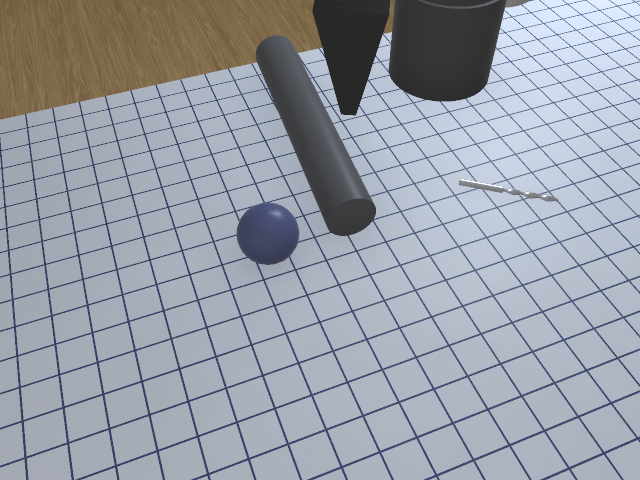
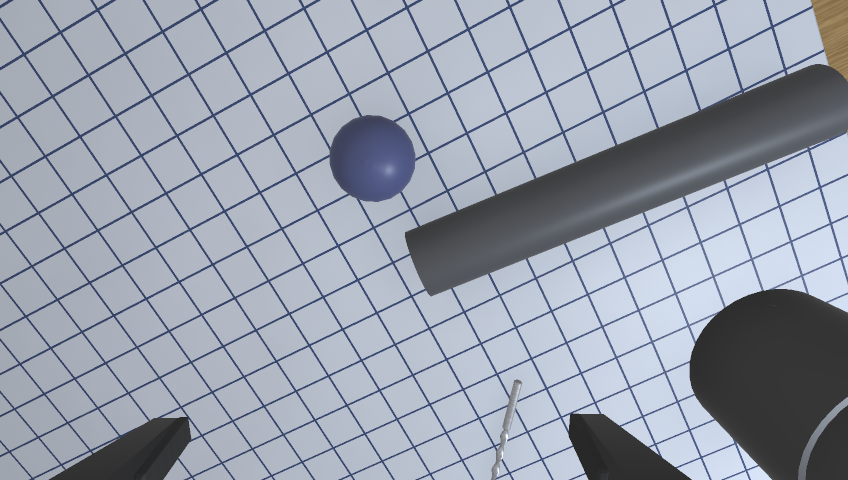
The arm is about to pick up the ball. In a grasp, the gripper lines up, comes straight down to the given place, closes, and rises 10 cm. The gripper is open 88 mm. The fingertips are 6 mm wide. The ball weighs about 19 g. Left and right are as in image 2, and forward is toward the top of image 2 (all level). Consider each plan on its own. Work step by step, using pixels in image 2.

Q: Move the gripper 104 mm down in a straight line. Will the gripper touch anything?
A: Path of the gripper's tip: (380, 425) to (399, 276)
Height above the table: 145 mm to 41 mm
Nothing is in the way.
Answer: No.

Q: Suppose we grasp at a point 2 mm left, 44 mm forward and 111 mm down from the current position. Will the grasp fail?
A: Open fingertips: (292, 175) and (496, 174)
Their height above the table: 33 mm
Way in: clear.
The fingers overlap it by 6 mm from their tips.
They meet a corner or a slope.
That's too steep for friction to hold.
Answer: Yes

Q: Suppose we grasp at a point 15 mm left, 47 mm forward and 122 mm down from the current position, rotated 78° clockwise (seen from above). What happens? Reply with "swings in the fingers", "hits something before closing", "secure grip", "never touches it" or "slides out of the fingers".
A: Open fingertips: (339, 65) and (388, 257)
Their height above the table: 23 mm
Way in: clear.
The fingers overlap it by 16 mm from their tips.
Width at the pads: 37 mm
Once gripped, the pads press on it about 10° from head-on.
Weight: about 19 g
Center of mass: (372, 159), 4 mm horizontally from the middle of where it's gripped
The pads can hold that.
Answer: secure grip
